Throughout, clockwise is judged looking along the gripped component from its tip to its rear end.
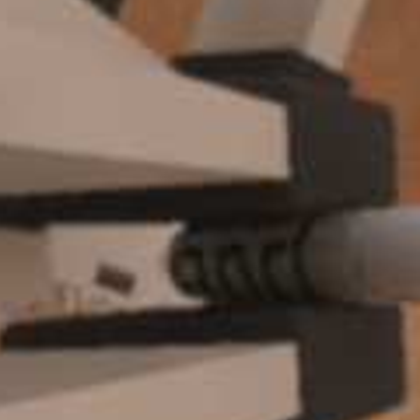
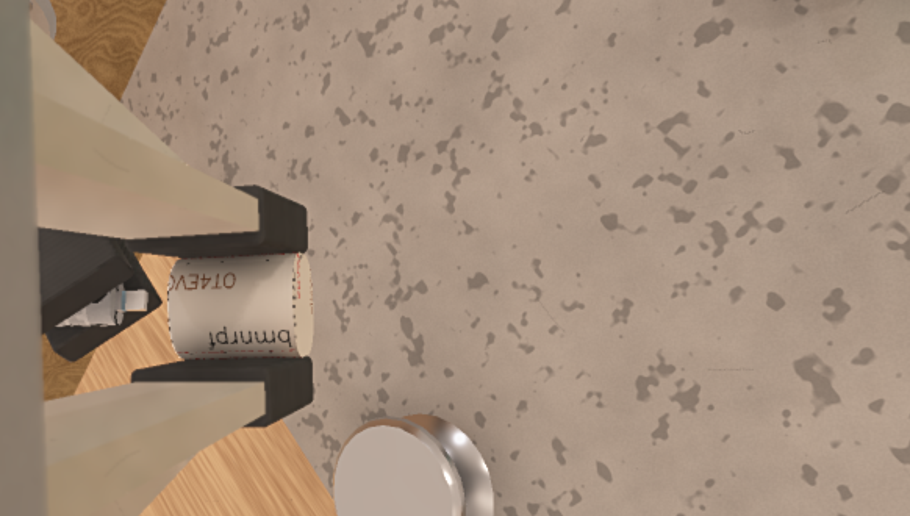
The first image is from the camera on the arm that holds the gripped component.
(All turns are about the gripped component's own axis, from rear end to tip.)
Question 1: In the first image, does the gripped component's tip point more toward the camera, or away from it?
Away
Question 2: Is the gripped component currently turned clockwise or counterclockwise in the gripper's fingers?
Counterclockwise
